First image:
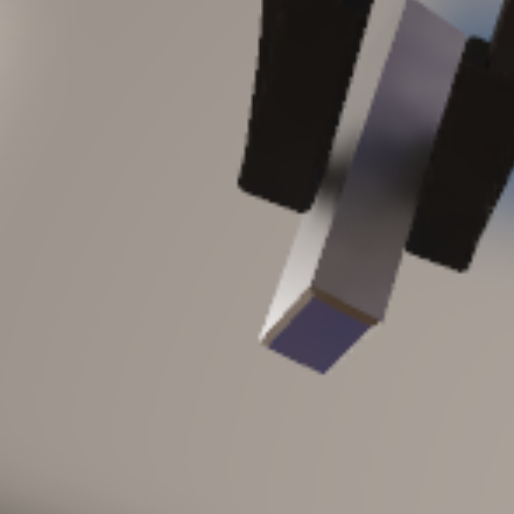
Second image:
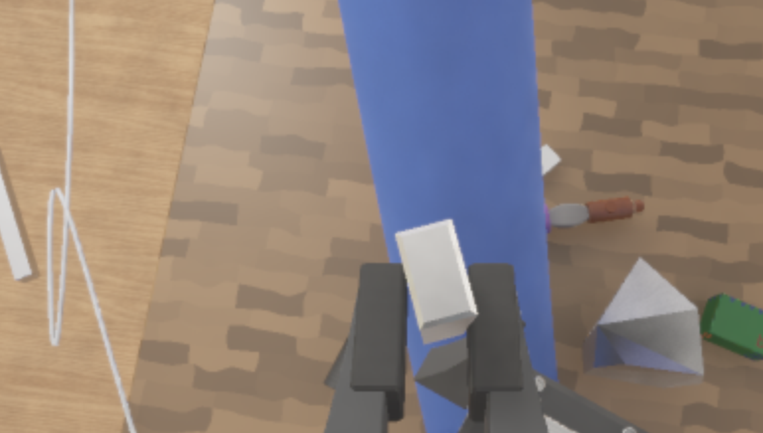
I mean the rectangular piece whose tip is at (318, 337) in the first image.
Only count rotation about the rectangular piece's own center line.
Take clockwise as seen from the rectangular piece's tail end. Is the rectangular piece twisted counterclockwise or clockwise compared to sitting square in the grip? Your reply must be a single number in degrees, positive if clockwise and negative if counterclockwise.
-15
